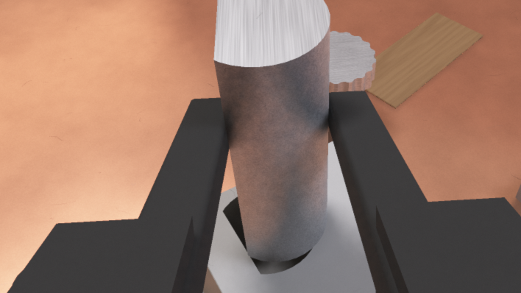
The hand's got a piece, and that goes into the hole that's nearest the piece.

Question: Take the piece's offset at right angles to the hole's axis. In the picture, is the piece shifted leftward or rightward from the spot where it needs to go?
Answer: It's shifted rightward.
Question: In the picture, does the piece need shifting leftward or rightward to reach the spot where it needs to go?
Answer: It needs shifting leftward.
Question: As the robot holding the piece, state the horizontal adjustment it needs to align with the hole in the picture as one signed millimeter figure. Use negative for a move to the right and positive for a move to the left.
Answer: +4.1 mm
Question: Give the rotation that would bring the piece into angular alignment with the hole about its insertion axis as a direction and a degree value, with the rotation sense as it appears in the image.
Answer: anticlockwise 27 deg
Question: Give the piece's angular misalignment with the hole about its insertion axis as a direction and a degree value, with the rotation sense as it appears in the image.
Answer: clockwise 27 deg
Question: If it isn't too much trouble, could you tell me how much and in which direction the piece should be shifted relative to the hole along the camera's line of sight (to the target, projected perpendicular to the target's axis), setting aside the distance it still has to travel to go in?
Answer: 3.1 mm toward the camera
